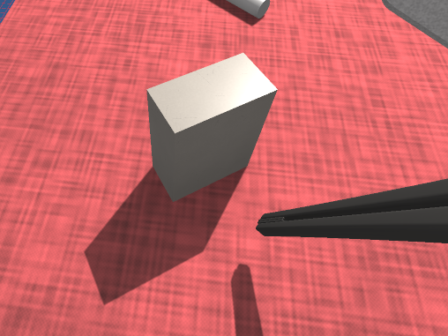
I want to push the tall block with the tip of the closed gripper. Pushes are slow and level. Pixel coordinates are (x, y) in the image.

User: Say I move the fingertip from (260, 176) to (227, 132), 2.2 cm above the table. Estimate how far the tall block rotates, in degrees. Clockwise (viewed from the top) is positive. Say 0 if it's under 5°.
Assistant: -28
